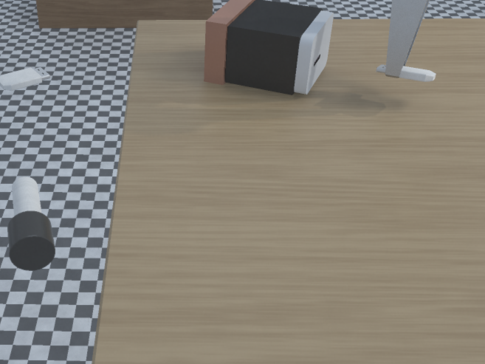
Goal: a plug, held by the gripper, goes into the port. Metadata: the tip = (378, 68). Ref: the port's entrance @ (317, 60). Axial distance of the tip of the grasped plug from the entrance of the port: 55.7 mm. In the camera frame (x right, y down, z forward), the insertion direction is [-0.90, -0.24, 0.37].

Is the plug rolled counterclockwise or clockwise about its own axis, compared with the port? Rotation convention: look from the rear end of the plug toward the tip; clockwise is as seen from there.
Clockwise

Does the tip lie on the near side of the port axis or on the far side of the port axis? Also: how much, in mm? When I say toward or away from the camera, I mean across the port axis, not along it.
Hard to tell from this view: somewhere between 7.0 mm to the near side and 15.0 mm to the far side. A closer look or another angle would help.

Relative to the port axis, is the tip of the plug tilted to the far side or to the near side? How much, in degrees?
3° to the far side

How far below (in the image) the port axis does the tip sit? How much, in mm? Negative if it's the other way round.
-2.1

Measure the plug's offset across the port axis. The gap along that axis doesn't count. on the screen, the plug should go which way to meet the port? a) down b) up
a
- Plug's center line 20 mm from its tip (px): (401, 71)
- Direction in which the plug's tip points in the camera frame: [-0.87, -0.25, 0.42]
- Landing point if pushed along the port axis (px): (317, 57)
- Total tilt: 3°
